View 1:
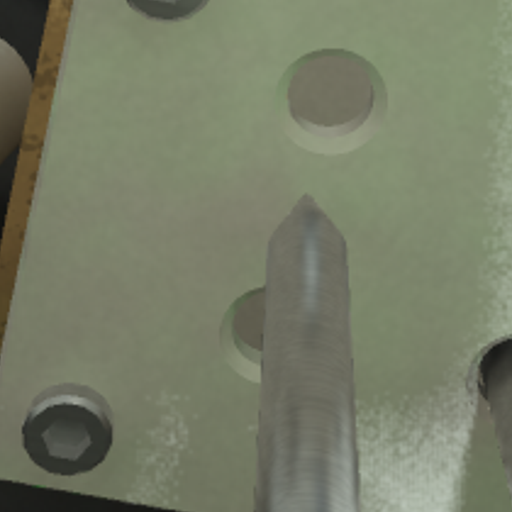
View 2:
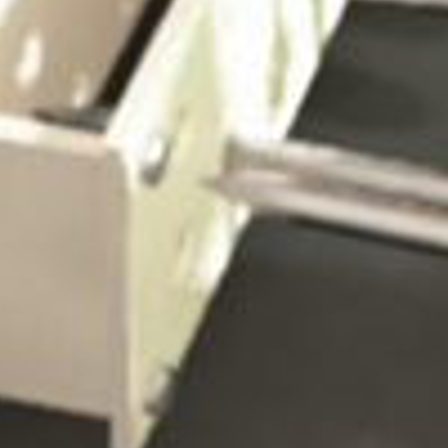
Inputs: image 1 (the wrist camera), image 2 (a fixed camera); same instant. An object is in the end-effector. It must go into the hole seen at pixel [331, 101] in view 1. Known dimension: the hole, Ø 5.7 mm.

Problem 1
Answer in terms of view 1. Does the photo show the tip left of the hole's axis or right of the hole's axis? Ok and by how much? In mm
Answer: left, 2.1 mm

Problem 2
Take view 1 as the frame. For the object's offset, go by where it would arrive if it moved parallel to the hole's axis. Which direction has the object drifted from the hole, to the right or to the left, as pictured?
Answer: It has drifted to the left.

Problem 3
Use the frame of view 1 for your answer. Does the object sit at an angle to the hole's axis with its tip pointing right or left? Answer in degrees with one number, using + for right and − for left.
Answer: 2

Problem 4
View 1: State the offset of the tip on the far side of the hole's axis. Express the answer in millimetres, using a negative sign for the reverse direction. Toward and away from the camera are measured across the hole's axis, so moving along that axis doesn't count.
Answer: 5.8

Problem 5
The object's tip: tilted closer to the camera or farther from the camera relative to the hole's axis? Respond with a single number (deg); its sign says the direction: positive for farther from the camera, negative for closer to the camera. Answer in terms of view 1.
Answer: 1

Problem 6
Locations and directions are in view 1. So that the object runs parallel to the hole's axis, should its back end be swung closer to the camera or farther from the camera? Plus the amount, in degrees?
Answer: farther, 1 degree

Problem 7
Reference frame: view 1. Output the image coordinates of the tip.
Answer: [306, 199]

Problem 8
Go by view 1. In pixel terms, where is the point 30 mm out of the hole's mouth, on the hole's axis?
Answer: [359, 351]

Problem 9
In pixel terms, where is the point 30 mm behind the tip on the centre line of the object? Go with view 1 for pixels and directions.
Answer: [307, 483]

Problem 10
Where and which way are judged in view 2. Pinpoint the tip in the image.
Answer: [197, 180]

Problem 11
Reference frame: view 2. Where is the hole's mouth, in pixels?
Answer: [182, 131]

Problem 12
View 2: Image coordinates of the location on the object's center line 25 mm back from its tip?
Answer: [425, 229]

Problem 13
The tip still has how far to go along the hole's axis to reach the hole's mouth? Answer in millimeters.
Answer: 1.7 mm

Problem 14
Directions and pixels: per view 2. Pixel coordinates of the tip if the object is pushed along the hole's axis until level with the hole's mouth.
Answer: [182, 177]

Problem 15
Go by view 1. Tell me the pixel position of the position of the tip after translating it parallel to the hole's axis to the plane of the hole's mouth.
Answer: [306, 187]

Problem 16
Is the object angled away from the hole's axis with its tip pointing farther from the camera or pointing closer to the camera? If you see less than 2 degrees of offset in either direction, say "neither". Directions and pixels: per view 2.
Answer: neither

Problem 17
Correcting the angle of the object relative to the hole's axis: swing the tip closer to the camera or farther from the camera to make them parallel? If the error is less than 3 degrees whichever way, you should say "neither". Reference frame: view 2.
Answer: neither
